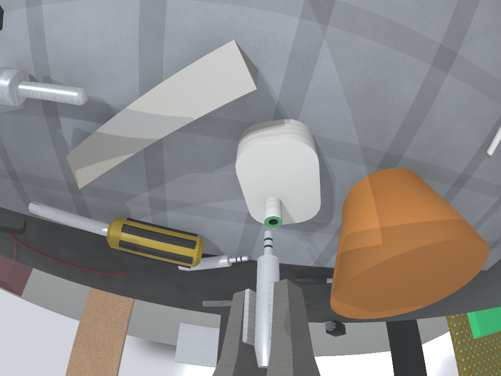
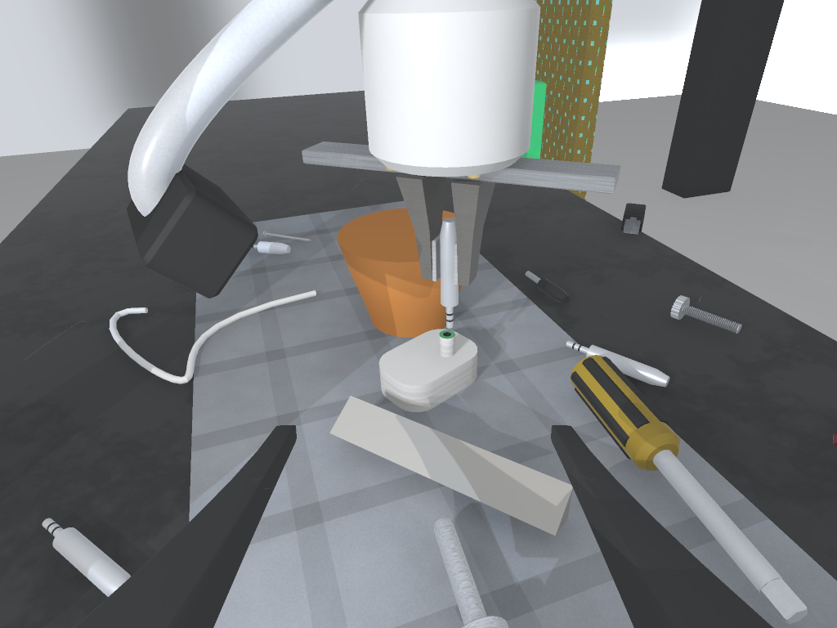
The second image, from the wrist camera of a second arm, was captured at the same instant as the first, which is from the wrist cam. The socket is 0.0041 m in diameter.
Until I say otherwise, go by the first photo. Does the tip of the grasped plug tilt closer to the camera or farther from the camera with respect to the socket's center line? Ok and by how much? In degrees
0°
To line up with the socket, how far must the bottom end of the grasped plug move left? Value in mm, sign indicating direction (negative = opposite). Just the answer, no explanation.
-2.2
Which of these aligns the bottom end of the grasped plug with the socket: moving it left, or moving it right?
Right
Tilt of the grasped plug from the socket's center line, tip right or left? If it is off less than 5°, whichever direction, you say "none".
none
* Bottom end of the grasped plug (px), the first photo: (268, 231)
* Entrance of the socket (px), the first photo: (273, 222)
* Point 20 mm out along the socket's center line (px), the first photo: (273, 261)
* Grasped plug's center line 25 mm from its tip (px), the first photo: (268, 285)
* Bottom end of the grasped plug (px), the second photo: (449, 327)
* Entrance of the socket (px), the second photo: (447, 334)
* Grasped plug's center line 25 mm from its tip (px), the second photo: (449, 282)
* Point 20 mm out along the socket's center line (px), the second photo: (446, 299)
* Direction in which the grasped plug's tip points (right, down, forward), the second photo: [0.03, 0.85, 0.53]
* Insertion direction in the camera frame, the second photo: [0.03, 0.85, 0.53]
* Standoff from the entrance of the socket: 5.3 mm
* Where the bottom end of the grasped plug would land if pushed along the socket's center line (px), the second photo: (449, 336)
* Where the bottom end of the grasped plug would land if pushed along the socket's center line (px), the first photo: (268, 222)
